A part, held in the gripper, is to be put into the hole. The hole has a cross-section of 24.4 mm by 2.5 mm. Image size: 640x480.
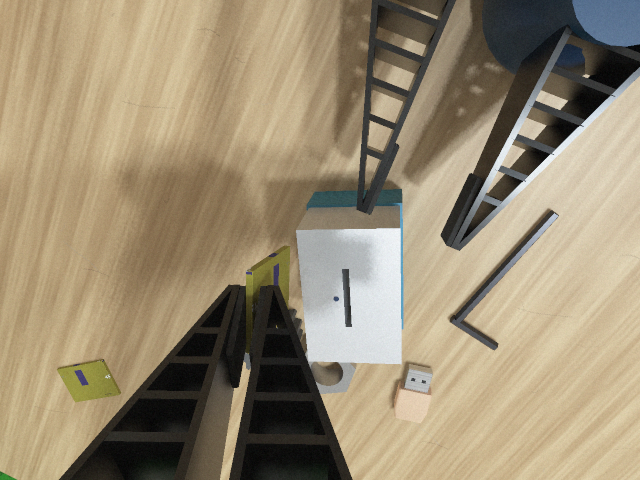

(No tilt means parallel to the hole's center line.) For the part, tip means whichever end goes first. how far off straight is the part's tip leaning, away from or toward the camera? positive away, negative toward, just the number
+7°
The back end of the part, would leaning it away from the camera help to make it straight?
Yes
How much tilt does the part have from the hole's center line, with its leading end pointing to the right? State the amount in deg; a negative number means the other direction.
+8
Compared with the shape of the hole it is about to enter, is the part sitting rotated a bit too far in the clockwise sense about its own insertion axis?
Yes
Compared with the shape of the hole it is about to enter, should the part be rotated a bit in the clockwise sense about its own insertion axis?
No
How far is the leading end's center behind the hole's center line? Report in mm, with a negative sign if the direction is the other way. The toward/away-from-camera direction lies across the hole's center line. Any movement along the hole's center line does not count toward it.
-8
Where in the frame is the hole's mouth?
(347,298)
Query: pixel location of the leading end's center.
(286,280)
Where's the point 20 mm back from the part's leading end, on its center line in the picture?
(264,299)
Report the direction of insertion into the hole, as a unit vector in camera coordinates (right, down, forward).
[0.15, -0.36, 0.92]
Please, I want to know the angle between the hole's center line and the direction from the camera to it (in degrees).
29°
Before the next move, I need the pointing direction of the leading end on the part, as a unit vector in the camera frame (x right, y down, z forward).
[0.25, -0.20, 0.95]
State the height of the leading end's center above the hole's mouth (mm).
16 mm
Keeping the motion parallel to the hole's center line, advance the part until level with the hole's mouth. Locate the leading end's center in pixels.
(295,261)
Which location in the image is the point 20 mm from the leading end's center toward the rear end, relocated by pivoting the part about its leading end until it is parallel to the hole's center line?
(271,309)
